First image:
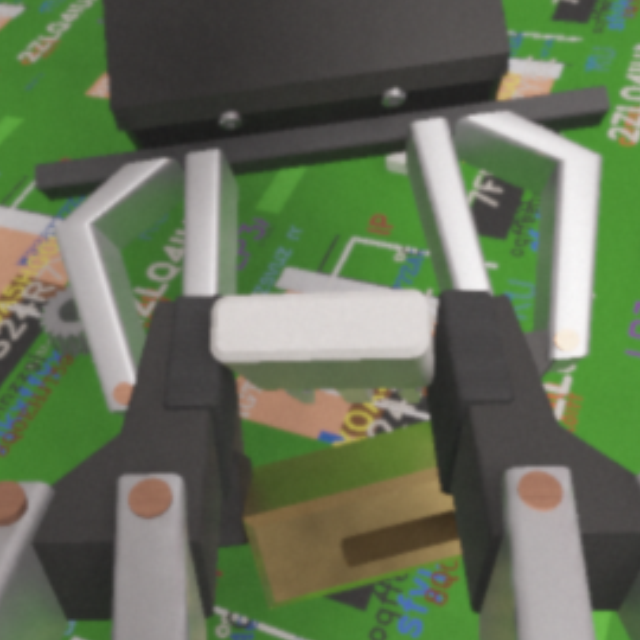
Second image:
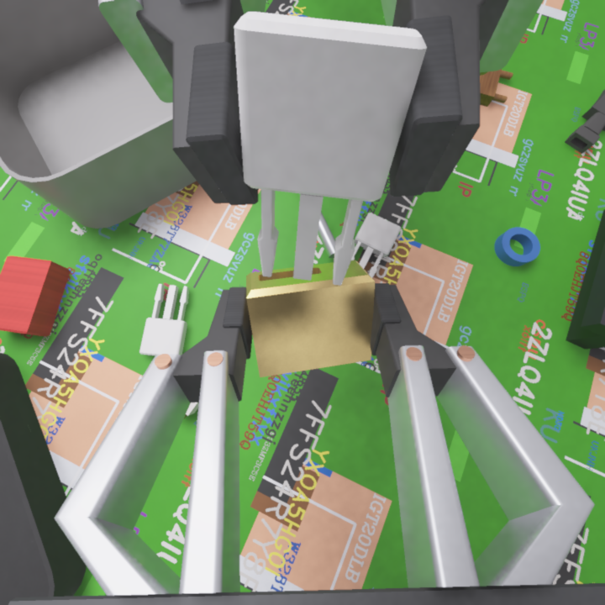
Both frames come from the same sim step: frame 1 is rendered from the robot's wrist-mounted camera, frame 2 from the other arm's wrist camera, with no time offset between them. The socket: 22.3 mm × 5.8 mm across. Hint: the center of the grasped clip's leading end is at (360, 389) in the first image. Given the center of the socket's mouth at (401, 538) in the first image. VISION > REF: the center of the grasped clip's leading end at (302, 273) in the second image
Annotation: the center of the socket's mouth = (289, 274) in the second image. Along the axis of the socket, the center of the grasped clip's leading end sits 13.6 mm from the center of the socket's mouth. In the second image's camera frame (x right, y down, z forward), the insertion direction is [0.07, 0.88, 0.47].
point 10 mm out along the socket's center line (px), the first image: (407, 559)
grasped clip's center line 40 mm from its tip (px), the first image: (324, 336)
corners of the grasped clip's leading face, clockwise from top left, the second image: (265, 262), (341, 271), (341, 285), (262, 276)
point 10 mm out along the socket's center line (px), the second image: (287, 247)
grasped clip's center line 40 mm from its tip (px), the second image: (324, 82)
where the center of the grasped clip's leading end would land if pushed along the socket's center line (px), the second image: (306, 320)
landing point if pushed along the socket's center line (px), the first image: (354, 374)
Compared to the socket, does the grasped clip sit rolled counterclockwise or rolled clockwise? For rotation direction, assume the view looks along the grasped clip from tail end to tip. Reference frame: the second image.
clockwise
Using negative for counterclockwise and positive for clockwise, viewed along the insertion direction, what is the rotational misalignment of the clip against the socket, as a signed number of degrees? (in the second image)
+14°
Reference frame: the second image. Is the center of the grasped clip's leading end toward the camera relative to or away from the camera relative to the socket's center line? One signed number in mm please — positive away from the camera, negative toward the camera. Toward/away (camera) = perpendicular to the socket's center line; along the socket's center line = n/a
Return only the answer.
-31.6
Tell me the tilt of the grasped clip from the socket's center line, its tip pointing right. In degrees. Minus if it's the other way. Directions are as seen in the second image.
-7
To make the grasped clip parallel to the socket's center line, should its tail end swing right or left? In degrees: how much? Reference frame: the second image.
left, 7°
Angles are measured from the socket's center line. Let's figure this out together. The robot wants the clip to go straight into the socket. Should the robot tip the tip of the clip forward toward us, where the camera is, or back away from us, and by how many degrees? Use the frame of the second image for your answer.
Forward toward us, 21 degrees.
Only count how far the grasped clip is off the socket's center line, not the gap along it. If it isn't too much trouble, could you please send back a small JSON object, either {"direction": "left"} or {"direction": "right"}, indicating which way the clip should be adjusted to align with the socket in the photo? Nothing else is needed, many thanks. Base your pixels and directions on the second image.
{"direction": "left"}
